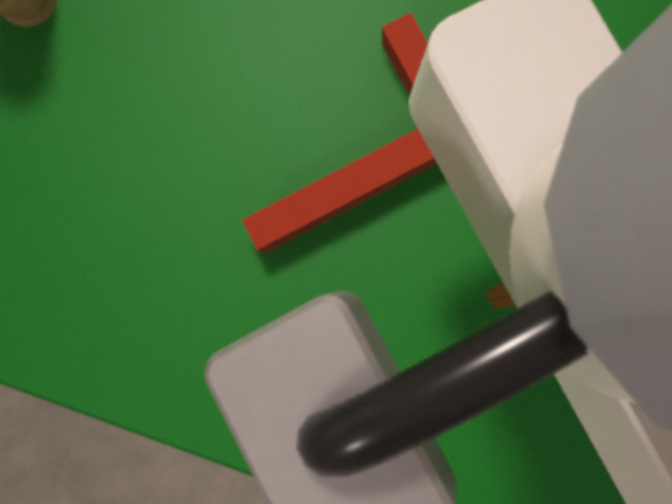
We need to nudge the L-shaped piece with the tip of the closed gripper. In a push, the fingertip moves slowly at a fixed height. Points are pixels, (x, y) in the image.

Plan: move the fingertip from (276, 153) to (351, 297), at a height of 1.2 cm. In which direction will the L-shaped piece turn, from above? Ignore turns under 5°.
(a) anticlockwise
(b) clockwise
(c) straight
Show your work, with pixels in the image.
In the image, it goes mostly down.
The center of mass is at (379, 147).
The push's line passes left of the center of mass.
Pushing down, left of the center of mass, turns it counterclockwise.
Answer: a
